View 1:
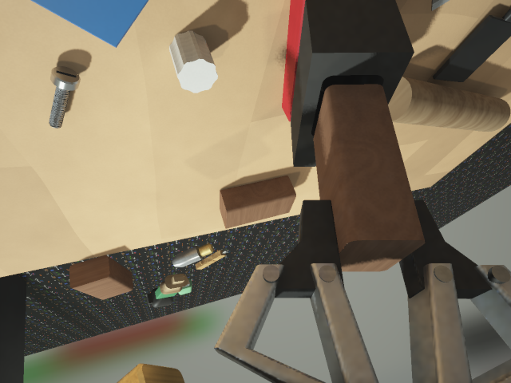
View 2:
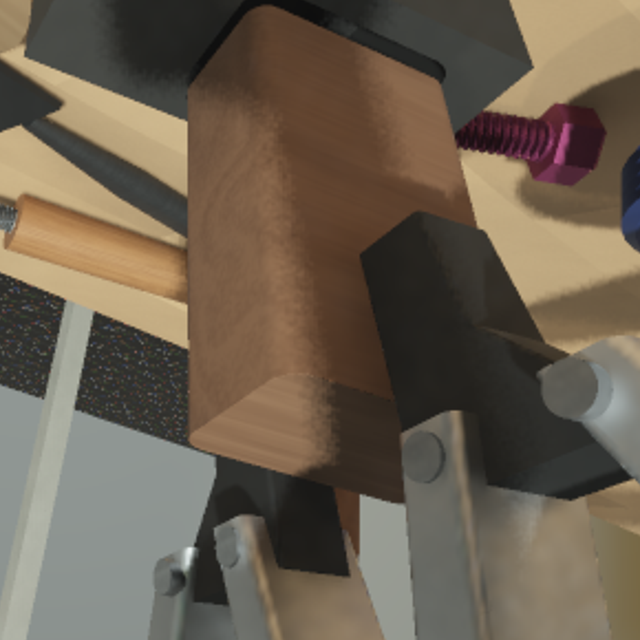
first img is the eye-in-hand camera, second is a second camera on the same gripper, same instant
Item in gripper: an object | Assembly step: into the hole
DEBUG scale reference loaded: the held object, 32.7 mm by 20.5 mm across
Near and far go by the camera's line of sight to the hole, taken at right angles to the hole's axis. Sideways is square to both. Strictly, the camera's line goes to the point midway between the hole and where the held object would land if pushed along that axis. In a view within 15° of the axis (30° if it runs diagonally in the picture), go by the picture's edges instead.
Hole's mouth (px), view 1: [343, 110]
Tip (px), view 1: [344, 117]
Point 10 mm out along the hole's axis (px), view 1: [347, 129]
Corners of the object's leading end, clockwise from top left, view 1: [326, 84], [386, 84], [359, 142], [312, 143]
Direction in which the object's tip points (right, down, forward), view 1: [0.00, -0.88, 0.48]
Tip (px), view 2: [311, 92]
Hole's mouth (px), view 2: [313, 79]
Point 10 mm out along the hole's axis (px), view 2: [319, 126]
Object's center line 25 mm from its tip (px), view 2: [328, 224]
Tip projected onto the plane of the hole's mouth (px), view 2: [309, 78]
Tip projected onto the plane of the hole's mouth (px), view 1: [343, 111]

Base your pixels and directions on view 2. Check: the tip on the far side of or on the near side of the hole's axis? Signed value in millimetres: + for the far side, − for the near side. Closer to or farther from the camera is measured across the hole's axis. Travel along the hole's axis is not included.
-0.3

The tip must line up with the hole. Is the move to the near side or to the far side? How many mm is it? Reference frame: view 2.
0.3 mm to the far side

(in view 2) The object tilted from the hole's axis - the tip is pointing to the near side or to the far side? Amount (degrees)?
0°

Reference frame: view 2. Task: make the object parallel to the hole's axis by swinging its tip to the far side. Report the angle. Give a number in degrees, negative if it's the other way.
0

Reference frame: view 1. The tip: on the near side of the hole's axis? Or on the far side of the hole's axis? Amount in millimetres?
0.6 mm to the far side
